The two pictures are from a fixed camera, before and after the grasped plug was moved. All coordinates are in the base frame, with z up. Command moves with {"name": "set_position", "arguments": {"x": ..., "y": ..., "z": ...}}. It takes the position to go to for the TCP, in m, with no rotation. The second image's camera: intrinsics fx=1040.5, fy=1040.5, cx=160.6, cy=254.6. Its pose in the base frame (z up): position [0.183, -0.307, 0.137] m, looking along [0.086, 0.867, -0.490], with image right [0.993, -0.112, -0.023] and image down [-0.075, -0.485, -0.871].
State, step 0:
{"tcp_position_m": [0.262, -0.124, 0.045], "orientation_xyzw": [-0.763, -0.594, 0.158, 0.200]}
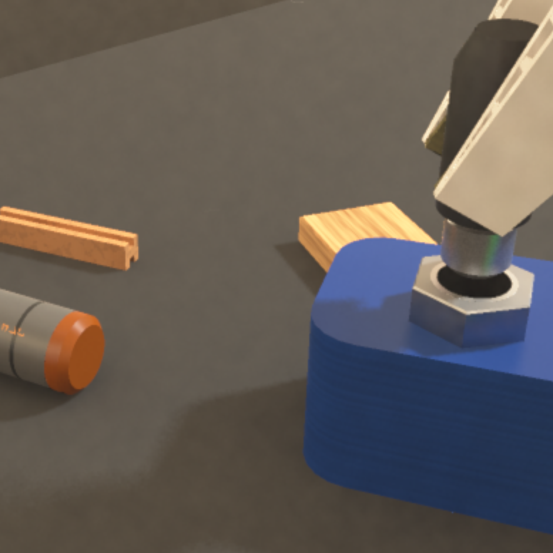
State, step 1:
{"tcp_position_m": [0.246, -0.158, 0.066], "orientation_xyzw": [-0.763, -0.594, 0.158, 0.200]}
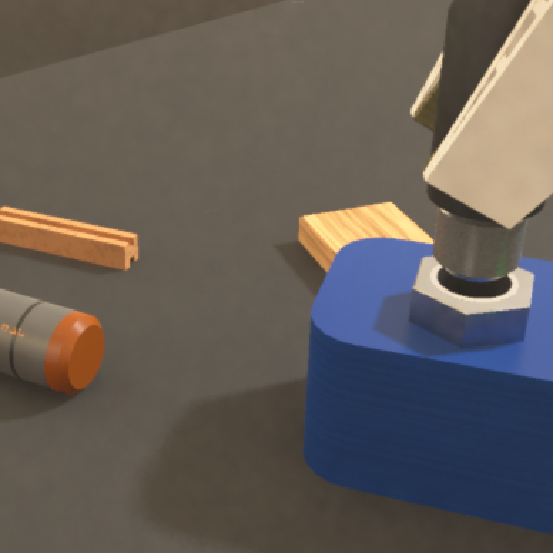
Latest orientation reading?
[-0.763, -0.594, 0.158, 0.200]

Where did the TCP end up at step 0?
[0.262, -0.124, 0.045]

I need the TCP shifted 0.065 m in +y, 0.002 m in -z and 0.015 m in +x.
{"name": "set_position", "arguments": {"x": 0.261, "y": -0.093, "z": 0.064}}
